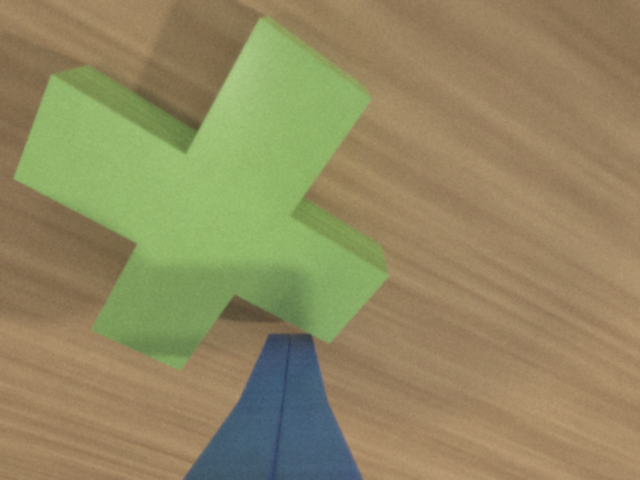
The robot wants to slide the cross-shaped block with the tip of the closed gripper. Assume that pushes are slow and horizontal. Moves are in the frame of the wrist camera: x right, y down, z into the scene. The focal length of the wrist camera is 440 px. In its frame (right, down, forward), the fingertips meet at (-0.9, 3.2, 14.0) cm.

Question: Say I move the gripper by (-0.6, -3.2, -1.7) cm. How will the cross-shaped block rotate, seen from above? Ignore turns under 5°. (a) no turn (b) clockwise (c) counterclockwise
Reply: c
